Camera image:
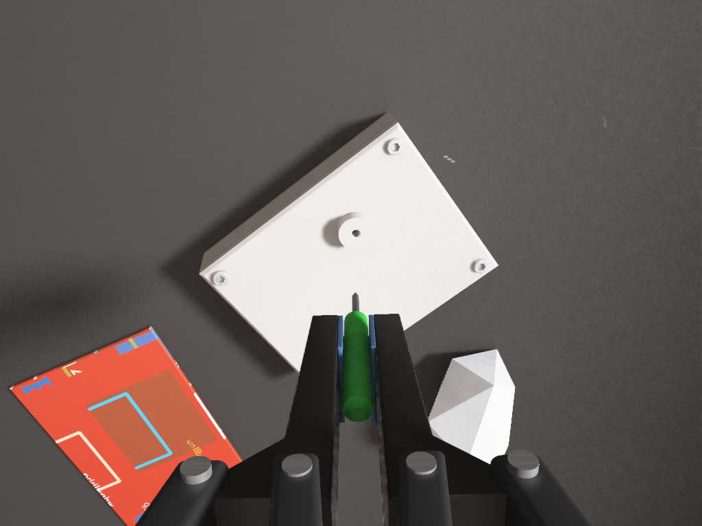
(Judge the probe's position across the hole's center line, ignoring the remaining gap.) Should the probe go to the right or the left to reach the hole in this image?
The right
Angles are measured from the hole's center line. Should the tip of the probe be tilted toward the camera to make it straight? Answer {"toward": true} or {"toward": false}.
{"toward": true}
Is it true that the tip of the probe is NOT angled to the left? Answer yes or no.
yes
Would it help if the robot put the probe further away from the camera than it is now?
No
